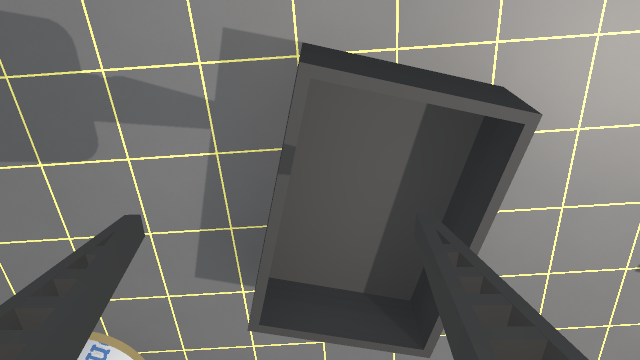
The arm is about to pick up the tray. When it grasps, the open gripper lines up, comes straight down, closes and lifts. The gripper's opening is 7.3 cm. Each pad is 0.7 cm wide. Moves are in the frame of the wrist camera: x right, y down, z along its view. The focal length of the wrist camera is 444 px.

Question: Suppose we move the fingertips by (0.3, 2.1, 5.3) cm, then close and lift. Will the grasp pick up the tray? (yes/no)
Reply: yes

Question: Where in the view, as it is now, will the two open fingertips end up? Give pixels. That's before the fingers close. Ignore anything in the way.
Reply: (205, 266) and (392, 265)

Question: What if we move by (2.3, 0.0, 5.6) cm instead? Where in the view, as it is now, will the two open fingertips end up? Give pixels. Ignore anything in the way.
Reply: (257, 210) and (442, 210)

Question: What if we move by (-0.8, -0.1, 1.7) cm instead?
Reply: (138, 216) and (376, 215)
